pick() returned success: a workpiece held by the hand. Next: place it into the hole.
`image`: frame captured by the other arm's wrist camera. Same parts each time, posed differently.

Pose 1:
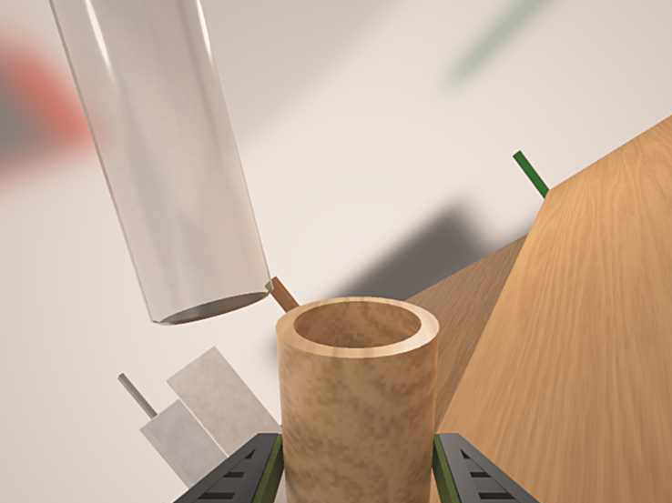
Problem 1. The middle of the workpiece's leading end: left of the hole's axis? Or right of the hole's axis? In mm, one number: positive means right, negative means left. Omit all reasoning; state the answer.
-29
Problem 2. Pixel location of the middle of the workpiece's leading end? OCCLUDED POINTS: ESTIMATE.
(216, 306)
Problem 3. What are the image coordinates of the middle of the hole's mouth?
(357, 320)
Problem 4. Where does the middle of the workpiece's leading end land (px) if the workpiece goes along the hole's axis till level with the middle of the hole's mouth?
(218, 318)
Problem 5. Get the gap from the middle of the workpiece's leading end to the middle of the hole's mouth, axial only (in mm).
3 mm

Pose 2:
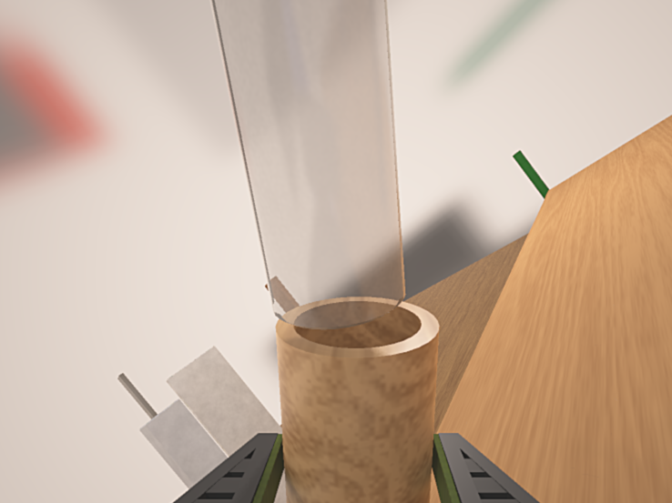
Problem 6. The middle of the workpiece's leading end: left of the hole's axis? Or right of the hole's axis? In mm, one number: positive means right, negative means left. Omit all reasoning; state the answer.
-3
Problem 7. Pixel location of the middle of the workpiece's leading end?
(340, 300)
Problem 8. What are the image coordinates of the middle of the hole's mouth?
(357, 320)
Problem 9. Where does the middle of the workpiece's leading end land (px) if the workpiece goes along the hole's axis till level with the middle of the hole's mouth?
(340, 333)
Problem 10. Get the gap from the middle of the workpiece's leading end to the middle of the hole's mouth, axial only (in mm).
6 mm

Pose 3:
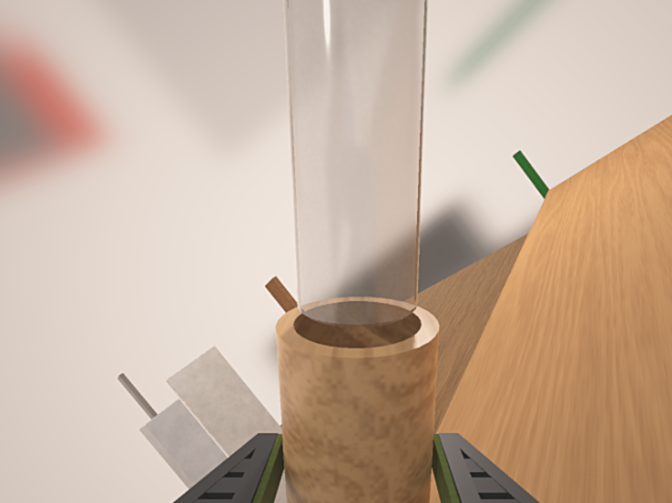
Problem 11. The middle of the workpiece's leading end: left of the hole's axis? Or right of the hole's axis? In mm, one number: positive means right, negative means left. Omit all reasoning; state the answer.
0
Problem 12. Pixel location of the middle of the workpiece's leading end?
(357, 307)
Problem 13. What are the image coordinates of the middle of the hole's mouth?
(357, 320)
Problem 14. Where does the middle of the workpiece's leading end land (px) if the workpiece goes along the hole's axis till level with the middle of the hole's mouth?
(357, 320)
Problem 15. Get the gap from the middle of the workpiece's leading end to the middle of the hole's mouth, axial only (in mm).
3 mm

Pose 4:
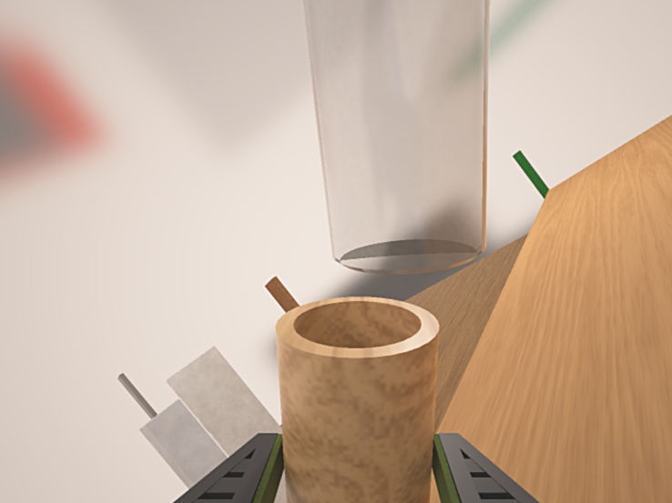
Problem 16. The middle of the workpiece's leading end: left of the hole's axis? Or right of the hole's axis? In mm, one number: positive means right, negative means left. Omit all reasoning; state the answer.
9
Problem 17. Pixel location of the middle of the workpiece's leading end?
(406, 253)
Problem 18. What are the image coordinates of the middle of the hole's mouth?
(357, 320)
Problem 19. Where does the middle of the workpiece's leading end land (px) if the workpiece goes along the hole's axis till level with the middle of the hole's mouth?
(404, 346)
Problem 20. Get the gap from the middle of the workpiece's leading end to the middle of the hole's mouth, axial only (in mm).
16 mm

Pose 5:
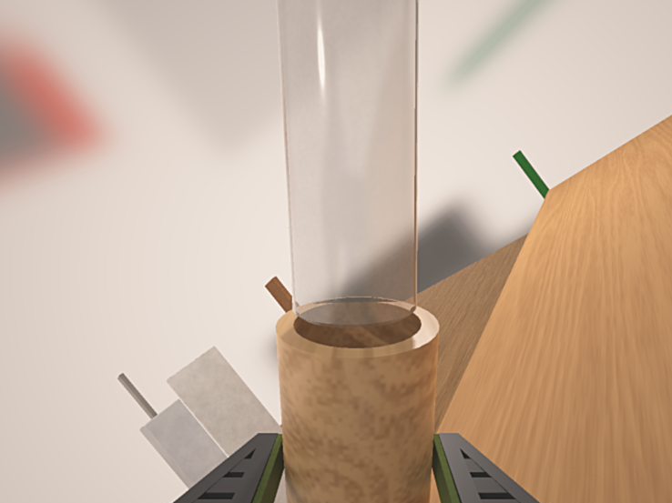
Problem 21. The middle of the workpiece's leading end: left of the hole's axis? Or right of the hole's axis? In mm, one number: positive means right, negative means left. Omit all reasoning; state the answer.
-1
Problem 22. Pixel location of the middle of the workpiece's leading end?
(355, 310)
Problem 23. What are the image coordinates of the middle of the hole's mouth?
(357, 320)
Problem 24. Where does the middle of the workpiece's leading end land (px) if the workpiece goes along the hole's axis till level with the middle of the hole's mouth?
(355, 324)
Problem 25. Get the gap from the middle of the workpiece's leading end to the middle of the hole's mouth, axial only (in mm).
3 mm

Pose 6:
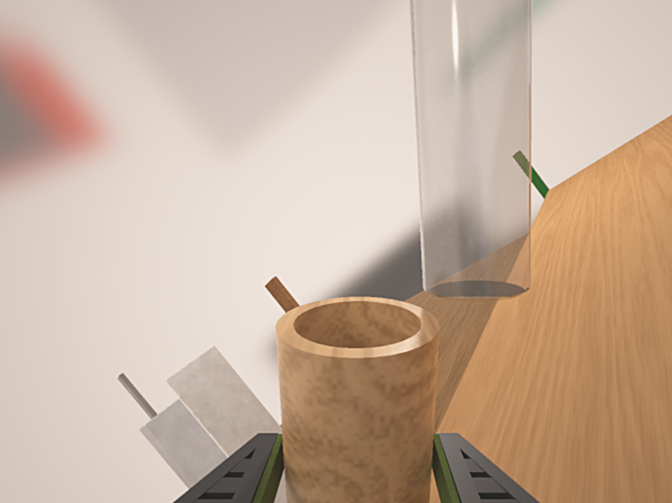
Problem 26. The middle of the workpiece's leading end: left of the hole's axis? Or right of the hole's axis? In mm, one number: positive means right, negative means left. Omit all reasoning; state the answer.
26
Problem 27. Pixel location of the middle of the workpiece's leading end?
(474, 289)
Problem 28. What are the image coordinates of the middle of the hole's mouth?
(357, 320)
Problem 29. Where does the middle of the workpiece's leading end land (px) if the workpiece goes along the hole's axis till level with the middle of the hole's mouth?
(473, 302)
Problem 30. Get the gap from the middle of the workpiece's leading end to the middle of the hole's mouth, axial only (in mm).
3 mm

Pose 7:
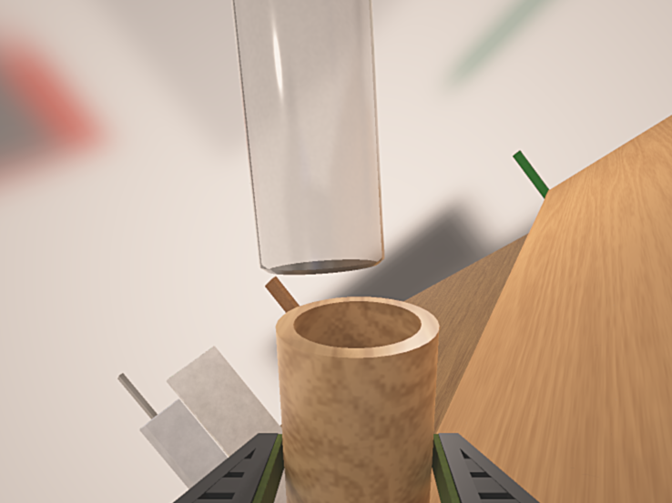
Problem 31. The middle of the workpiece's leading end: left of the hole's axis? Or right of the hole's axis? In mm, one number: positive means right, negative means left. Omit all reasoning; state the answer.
-7
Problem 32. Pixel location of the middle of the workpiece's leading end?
(323, 266)
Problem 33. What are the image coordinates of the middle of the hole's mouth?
(357, 320)
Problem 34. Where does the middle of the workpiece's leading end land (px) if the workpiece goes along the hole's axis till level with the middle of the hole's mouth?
(325, 322)
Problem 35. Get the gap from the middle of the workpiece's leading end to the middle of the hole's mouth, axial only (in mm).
12 mm

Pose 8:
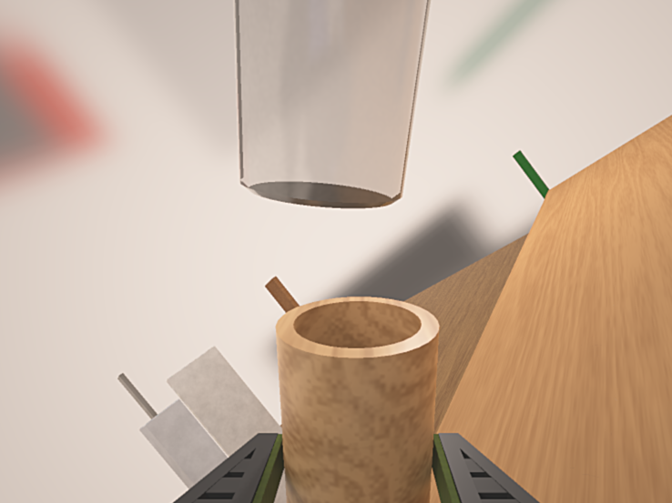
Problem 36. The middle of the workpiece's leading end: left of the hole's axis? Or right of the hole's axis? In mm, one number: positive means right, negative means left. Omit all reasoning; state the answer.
-6
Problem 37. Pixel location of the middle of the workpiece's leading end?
(323, 192)
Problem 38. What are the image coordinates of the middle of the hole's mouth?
(357, 320)
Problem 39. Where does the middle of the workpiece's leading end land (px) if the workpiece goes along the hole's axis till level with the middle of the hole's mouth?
(327, 348)
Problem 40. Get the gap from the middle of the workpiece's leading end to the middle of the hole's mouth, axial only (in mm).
26 mm
